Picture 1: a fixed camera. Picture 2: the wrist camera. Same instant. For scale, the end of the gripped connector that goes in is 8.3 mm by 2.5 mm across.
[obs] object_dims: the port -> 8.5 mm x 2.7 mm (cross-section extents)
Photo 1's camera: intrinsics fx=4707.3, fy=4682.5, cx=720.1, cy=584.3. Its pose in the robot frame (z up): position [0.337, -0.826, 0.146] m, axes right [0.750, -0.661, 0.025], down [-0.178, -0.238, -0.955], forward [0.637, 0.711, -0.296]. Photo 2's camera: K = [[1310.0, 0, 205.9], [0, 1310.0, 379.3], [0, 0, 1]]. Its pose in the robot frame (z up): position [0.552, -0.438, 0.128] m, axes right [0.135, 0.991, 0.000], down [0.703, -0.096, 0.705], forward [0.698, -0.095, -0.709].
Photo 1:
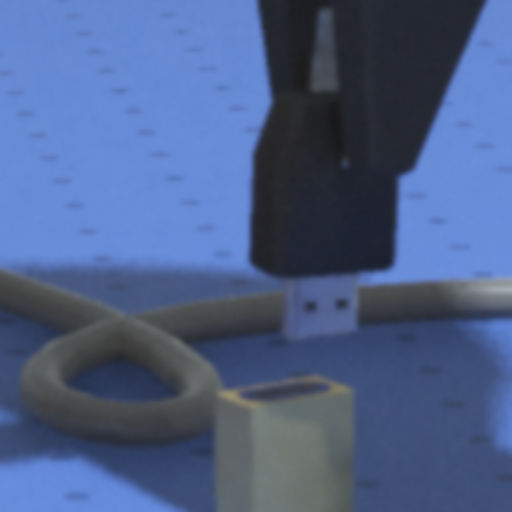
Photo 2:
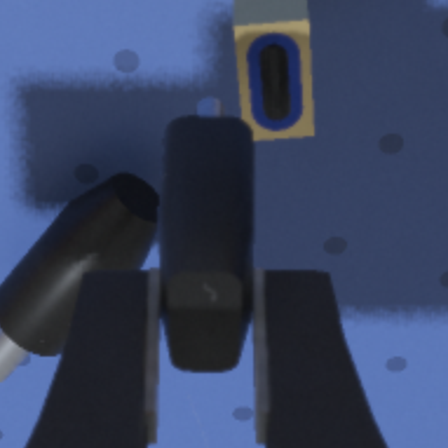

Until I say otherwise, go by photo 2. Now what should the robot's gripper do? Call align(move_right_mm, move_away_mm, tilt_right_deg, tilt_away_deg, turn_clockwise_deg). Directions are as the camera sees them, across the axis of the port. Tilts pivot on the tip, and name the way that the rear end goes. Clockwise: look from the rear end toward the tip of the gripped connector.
align(6.3, -0.3, 1, -2, -6)
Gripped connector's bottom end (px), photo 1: (319, 333)
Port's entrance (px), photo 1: (284, 391)
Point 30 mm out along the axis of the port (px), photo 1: (284, 110)
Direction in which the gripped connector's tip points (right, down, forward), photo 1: [-0.07, 0.95, 0.29]
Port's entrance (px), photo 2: (275, 82)
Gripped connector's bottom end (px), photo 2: (210, 133)
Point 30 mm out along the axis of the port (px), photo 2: (289, 288)
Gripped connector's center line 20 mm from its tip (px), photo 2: (205, 281)
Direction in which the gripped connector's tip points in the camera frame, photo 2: [0.02, -0.73, 0.68]
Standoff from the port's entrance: 8 mm
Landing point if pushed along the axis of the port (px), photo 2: (210, 88)
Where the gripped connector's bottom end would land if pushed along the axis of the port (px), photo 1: (319, 404)
